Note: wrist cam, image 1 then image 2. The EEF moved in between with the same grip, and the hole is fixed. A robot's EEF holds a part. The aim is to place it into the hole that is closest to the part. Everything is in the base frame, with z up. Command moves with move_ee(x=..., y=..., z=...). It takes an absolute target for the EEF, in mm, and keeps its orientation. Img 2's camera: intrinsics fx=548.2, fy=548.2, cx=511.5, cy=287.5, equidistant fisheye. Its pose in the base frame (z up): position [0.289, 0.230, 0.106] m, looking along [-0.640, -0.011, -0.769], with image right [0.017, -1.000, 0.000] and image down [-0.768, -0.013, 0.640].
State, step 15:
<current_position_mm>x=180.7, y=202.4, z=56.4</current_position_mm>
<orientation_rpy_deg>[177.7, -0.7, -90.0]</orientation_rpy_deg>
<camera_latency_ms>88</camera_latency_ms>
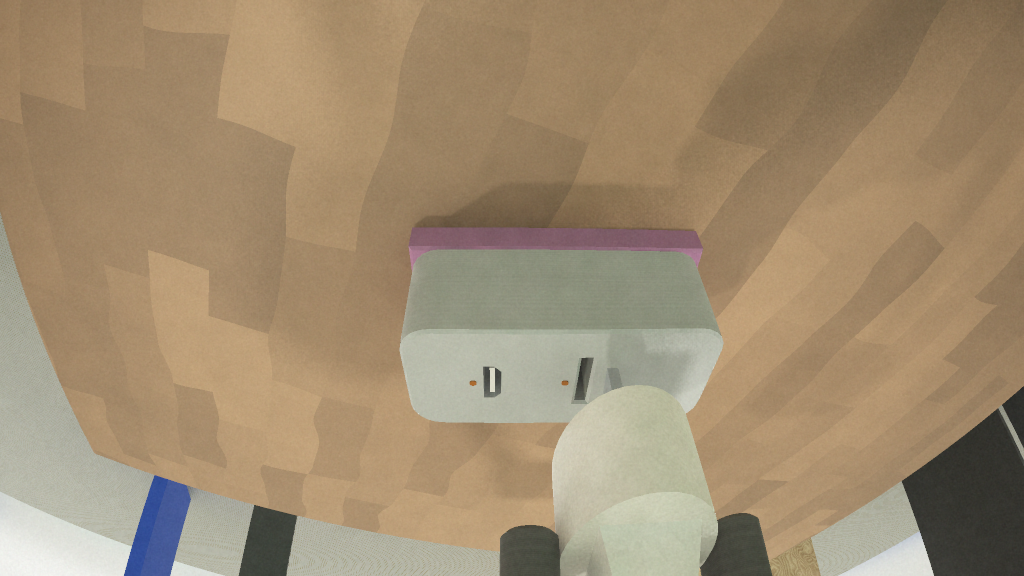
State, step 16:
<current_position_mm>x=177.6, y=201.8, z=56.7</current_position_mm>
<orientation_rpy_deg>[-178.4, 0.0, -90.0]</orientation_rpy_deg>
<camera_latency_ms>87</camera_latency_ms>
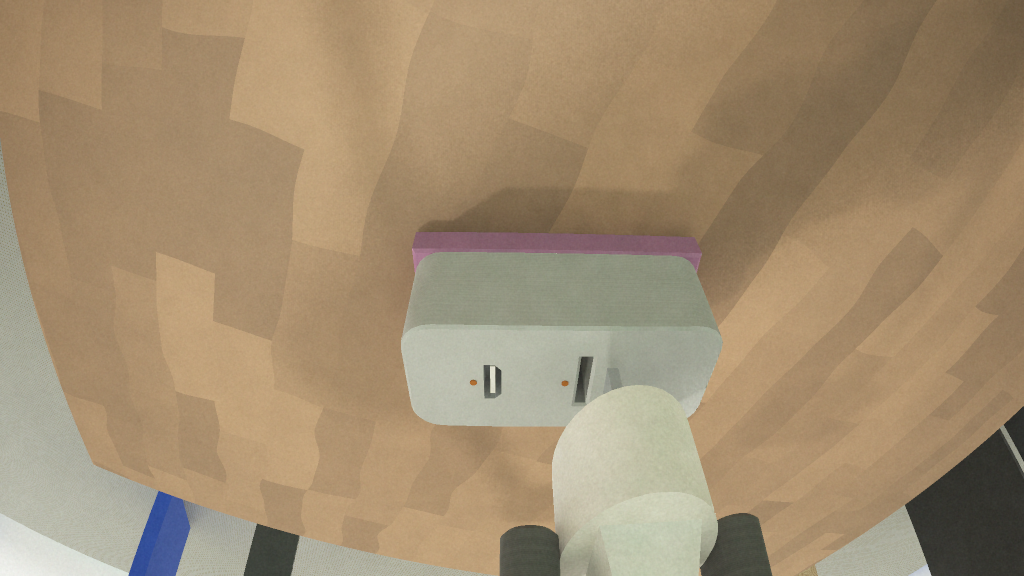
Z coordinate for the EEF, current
56.7
